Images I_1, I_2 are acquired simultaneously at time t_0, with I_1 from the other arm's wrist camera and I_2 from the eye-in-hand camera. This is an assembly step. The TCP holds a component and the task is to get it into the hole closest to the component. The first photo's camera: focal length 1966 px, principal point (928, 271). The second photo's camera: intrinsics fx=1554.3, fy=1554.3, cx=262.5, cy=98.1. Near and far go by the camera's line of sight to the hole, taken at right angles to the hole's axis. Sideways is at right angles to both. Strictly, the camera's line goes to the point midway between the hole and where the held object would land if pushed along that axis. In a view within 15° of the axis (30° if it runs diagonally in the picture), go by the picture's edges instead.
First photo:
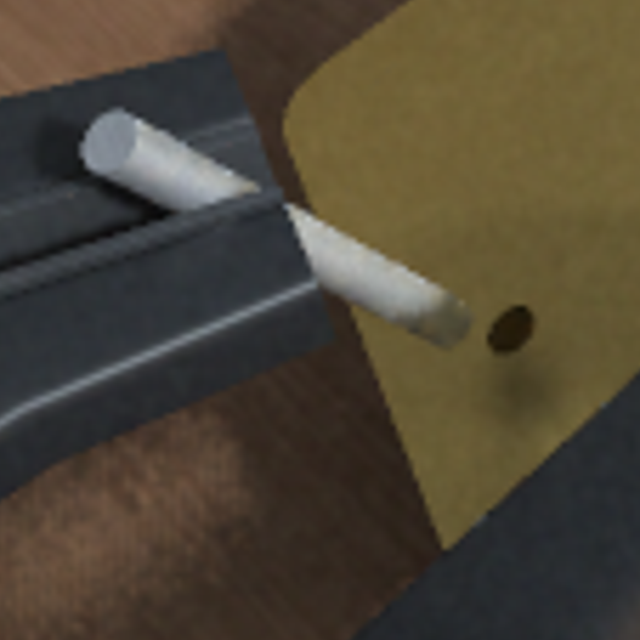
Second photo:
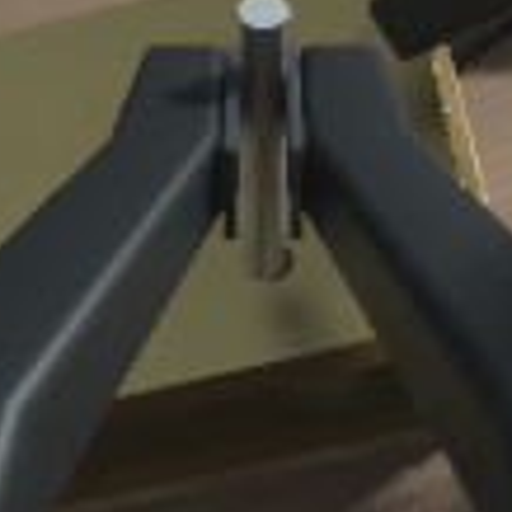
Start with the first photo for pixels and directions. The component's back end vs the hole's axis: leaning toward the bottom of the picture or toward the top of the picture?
Down

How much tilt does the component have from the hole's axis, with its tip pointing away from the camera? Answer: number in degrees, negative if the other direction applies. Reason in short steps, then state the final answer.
Tip at (449, 323)
30 mm back along its center line: (244, 213)
If it were straight, that would be at (233, 136)
The difference has a component of 49.9 px nearer to the camera
At about 7.2 px/mm, that's 49.9 / 7.2 = 6.9 mm
Its back end leans asin(6.9 / 30) = 13° that way, so its tip points further from the camera
So: 13

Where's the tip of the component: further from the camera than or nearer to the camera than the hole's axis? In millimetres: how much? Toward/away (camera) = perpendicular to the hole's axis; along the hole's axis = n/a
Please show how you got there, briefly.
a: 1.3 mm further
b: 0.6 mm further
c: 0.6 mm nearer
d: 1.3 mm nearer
The first photo: tip at (449, 323), hole at (511, 330)
The second photo: tip at (263, 263), hole at (273, 262)
Let g be the gap along the axis, d the offset away from the first photo's camera, and s the offset downward in the first photo
s ≈ 3.3 mm
In the first photo it looks 4.6 mm out along the axis: 0.74 g + 0.67 d - 0.01 s = 4.6
In the second photo it looks -1.2 mm across the axis (right is positive): -1.0 d + 0.03 s = -1.2
Solving: g = 5.1 mm, d = 1.3 mm
So: a

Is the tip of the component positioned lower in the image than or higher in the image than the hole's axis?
Lower
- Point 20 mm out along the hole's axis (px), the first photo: (382, 214)
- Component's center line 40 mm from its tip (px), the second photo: (263, 46)
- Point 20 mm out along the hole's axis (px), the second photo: (228, 166)
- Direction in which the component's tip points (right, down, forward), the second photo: [0.00, 0.63, 0.78]
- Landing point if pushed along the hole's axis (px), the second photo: (273, 286)
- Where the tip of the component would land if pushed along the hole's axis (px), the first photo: (480, 350)

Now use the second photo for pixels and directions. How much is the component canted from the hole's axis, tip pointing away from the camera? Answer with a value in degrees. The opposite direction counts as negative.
7

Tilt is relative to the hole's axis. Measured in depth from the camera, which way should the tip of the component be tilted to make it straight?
Toward the camera
